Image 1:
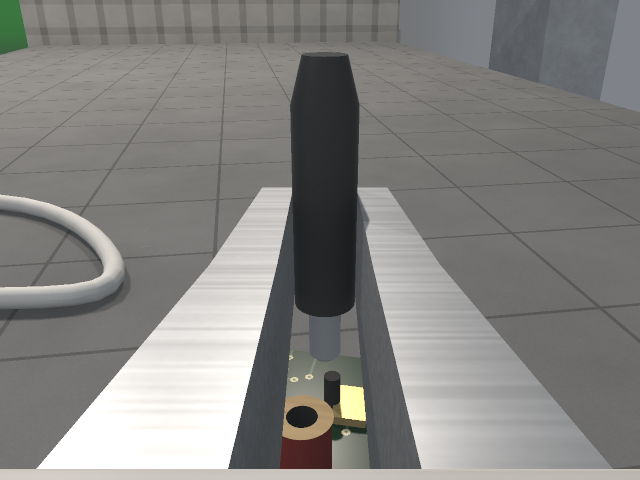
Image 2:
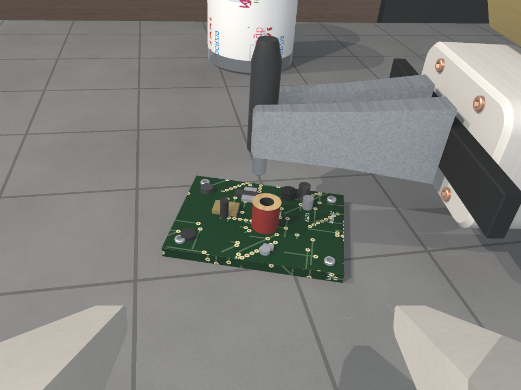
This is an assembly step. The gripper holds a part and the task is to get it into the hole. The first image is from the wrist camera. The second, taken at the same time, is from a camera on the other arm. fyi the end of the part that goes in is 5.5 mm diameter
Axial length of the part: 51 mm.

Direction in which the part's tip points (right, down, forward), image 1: [0.00, 0.92, 0.40]
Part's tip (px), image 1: (324, 355)
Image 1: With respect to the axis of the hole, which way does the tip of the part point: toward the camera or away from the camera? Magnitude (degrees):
0°
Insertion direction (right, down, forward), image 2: [-0.06, 0.81, 0.58]
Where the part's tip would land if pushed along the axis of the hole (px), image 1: (324, 402)
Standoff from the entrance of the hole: 10.7 mm
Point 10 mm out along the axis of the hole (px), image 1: (301, 371)
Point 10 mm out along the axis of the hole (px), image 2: (268, 180)
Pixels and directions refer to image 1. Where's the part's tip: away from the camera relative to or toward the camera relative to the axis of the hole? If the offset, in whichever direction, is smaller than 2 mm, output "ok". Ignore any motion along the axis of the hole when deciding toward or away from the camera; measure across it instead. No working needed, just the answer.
Away
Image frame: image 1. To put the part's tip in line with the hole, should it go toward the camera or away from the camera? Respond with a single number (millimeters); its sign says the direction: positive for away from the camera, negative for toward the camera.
-3.6
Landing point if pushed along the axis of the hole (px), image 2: (257, 195)
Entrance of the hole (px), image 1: (301, 416)
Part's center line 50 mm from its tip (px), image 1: (324, 62)
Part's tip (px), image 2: (258, 172)
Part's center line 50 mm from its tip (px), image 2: (268, 42)
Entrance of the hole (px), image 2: (266, 201)
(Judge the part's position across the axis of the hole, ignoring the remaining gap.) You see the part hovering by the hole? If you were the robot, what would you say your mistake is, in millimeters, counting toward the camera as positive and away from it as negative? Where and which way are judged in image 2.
-3.7 mm
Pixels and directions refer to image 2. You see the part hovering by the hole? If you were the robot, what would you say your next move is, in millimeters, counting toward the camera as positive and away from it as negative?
+3.7 mm
